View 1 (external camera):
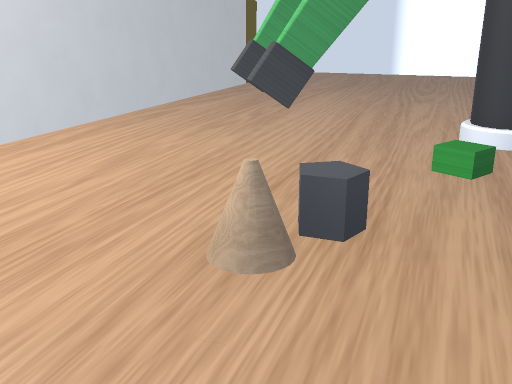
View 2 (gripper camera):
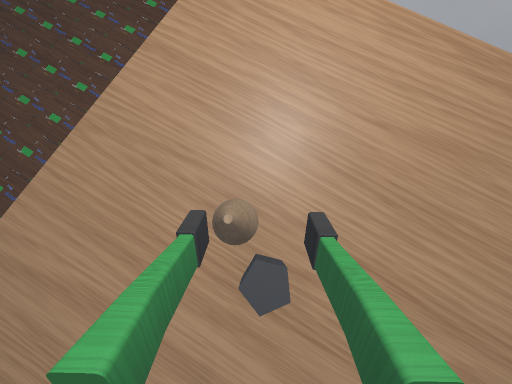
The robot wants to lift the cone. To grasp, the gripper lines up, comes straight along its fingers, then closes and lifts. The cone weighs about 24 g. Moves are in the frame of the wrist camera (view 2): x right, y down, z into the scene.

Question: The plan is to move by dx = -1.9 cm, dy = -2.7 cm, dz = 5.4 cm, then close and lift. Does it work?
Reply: No.

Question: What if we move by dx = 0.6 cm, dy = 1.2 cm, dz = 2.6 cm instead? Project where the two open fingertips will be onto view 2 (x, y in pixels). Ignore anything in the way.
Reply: [224, 236] and [304, 237]

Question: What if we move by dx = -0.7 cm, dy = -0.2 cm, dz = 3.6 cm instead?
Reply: [209, 215] and [284, 217]

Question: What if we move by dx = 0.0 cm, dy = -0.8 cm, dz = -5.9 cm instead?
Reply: [161, 234] and [354, 237]

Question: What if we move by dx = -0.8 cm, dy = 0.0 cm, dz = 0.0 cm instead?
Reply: [195, 226] and [293, 228]
